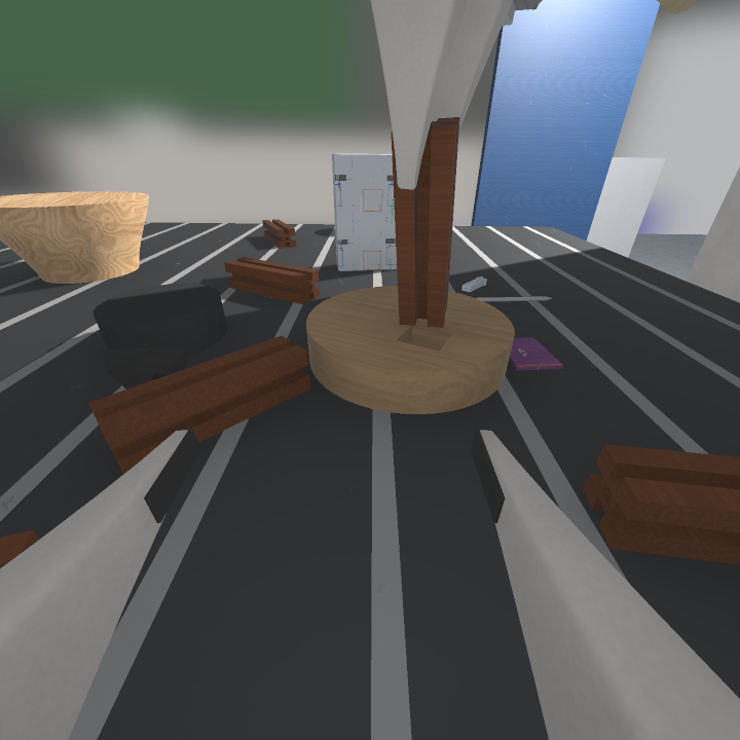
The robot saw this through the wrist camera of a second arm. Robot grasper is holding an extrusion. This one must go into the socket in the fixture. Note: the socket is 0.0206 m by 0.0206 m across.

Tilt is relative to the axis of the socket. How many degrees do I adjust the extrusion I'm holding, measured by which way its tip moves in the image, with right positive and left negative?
-4°

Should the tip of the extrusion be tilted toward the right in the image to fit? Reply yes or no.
no

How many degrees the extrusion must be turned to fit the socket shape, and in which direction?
14° clockwise

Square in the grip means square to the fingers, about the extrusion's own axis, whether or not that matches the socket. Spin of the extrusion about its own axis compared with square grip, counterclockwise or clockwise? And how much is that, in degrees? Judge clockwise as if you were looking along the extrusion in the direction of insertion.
Counterclockwise, 14°

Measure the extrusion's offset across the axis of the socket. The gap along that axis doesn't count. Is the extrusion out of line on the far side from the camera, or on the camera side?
On the far side from the camera, 9.1 mm.

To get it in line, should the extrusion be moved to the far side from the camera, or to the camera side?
To the camera side, 9.1 mm.

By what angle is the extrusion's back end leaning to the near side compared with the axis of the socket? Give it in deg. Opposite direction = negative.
12

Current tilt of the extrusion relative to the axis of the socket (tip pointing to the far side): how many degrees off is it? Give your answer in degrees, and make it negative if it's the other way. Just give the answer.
12
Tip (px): [424, 313]
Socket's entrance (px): [425, 336]
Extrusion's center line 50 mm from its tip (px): [425, 202]
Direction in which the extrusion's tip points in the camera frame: [0.08, 0.74, 0.67]
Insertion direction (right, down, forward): [-0.01, 0.86, 0.51]
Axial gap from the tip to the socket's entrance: 7.5 mm
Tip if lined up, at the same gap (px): [426, 321]
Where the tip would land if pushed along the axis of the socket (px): [422, 327]
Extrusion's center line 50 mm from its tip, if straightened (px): [434, 196]
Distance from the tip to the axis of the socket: 9.3 mm
